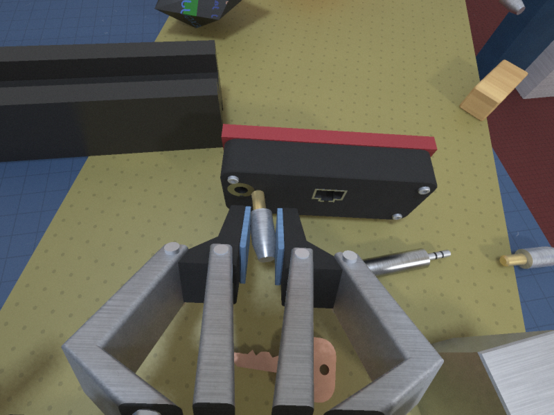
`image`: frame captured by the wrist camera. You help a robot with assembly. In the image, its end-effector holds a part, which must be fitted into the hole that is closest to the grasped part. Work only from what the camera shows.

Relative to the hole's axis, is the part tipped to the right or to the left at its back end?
Right
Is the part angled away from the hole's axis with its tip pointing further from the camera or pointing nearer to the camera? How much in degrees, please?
Further, 4°
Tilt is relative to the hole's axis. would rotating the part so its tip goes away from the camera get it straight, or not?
no
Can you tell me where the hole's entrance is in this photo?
[241, 189]
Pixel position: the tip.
[257, 192]
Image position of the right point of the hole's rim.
[247, 190]
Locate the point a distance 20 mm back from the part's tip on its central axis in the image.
[263, 233]
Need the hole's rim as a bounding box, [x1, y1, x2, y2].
[234, 186, 247, 193]
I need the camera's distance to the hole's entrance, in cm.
13.2 cm
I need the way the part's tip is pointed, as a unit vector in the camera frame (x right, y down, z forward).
[-0.14, -0.86, 0.49]
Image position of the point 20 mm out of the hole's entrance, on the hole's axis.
[237, 232]
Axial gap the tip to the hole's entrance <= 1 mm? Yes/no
Yes
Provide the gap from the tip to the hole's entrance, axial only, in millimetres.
0.5 mm
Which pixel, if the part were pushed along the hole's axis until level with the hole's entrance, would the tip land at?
[257, 191]
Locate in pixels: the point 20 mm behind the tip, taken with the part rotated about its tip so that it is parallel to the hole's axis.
[254, 234]
